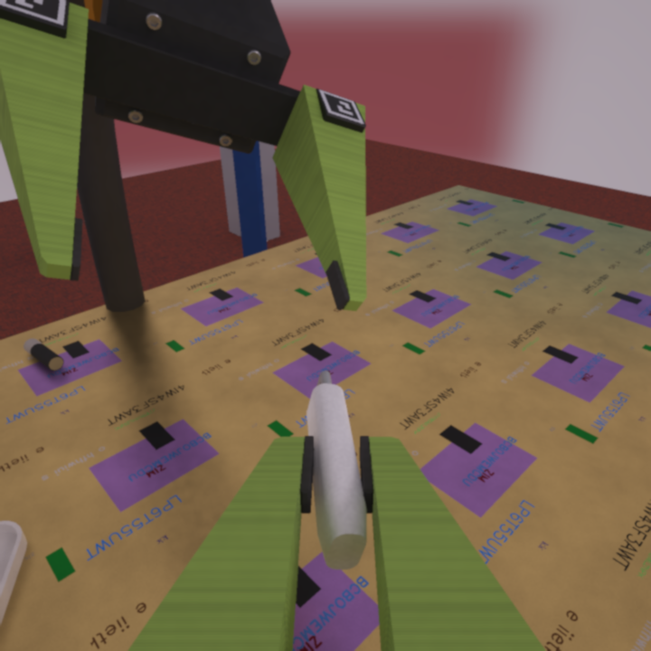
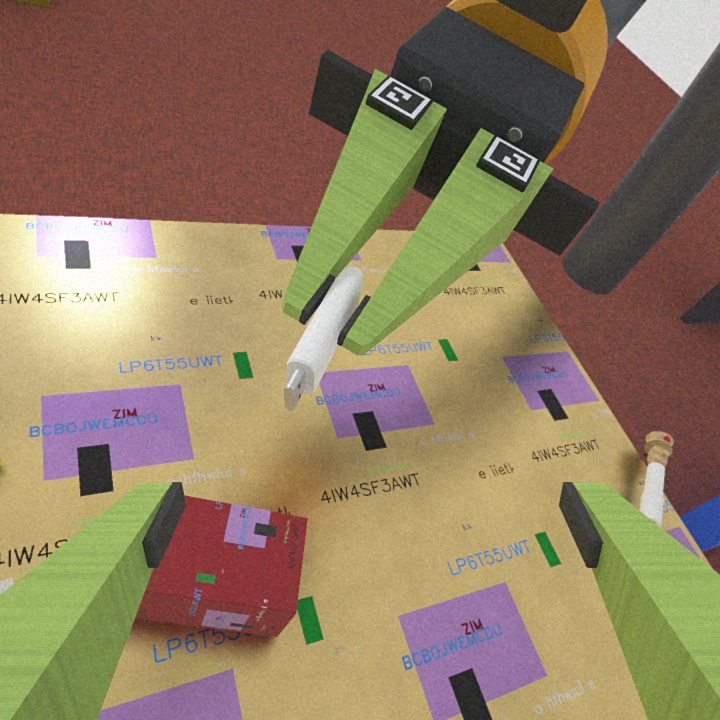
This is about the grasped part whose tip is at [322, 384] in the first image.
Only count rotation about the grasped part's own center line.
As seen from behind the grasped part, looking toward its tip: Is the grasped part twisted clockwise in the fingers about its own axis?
yes

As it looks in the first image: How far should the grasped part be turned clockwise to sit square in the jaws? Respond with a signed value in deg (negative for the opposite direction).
-14

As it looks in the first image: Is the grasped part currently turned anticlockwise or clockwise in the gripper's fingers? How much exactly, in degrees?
14° clockwise
